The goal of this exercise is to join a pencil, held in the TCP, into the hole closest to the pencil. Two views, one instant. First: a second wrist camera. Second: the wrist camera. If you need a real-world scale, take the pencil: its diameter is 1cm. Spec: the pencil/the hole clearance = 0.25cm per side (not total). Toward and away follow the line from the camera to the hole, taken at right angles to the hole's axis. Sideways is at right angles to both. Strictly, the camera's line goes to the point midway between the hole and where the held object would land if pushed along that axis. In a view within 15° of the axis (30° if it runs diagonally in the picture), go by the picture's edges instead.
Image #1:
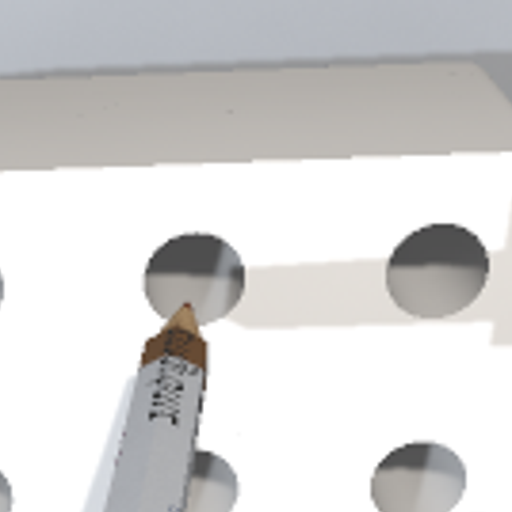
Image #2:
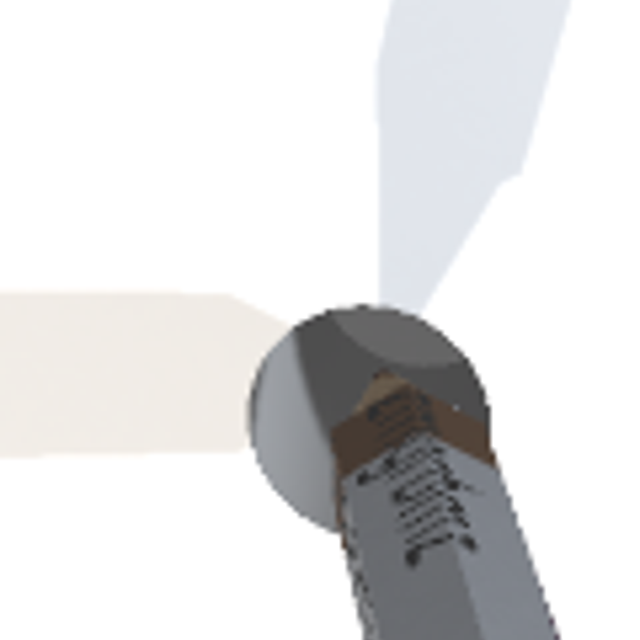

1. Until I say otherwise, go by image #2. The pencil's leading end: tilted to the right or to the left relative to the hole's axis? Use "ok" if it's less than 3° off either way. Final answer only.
Left
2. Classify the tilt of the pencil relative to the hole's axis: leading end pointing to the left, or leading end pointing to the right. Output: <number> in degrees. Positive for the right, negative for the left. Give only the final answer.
-8.7
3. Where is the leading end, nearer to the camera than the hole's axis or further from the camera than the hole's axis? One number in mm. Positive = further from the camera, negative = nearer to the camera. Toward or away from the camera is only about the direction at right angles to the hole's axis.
-3.5
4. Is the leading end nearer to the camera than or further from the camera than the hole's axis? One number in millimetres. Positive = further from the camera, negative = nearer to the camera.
-3.5
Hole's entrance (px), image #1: (194, 280)
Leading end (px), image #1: (187, 304)
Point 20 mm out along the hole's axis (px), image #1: (206, 334)
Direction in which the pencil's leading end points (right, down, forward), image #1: [0.17, -0.51, 0.85]
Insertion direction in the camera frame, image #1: [0.01, -0.51, 0.86]
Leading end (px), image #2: (383, 377)
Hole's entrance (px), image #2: (370, 424)
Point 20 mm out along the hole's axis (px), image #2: (339, 521)
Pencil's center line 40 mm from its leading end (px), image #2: (442, 584)
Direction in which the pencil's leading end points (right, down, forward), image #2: [-0.22, -0.43, 0.87]
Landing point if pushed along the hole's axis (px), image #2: (385, 372)
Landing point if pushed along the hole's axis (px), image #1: (186, 301)
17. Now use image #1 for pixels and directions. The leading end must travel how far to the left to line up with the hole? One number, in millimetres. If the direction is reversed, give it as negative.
-1.8
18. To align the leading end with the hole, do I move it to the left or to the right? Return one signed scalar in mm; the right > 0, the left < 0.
1.8
